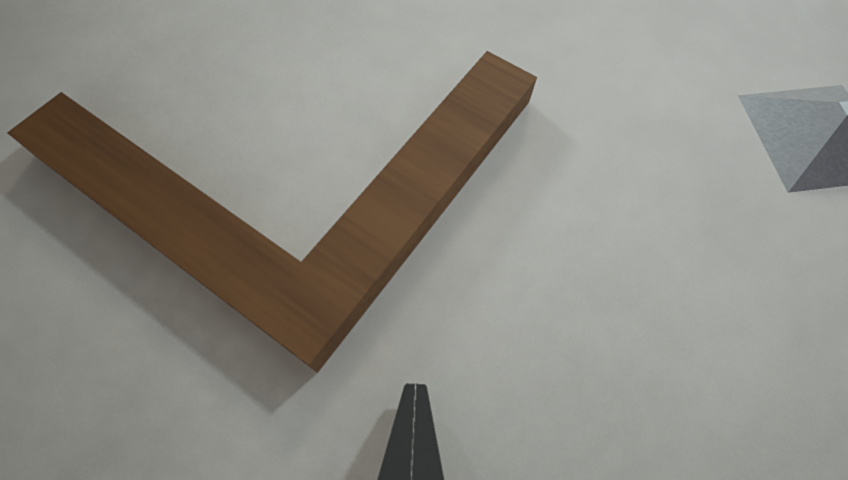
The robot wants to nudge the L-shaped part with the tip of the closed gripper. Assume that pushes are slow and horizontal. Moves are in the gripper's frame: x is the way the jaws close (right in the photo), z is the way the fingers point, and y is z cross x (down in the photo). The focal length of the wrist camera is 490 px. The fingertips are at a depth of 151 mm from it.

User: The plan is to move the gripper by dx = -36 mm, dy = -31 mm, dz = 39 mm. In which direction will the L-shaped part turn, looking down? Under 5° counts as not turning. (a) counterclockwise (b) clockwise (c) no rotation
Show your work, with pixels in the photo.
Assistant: The push goes from [415, 388] to [318, 237].
In the photo, it goes mostly up.
The center of mass is at [294, 198].
The push's line passes through the center of mass.
Pushing up, through the center of mass, slides it with almost no turn.
Answer: c
